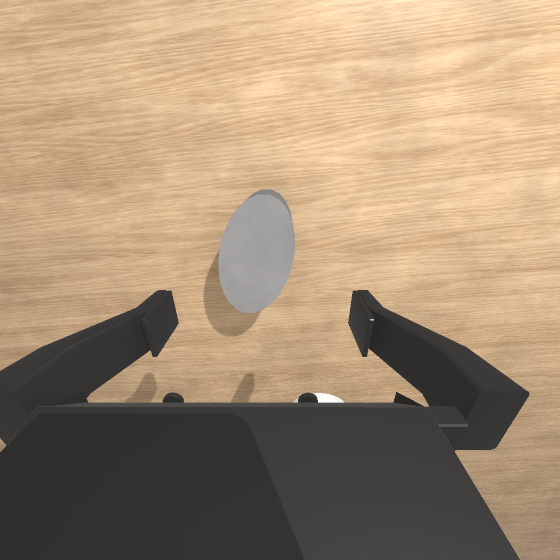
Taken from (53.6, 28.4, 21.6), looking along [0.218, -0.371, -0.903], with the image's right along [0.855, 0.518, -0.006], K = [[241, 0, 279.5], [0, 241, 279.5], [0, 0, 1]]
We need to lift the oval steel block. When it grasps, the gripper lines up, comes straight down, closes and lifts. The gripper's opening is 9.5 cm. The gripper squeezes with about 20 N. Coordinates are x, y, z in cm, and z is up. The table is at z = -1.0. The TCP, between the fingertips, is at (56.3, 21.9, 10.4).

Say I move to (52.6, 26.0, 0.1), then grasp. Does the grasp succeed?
No
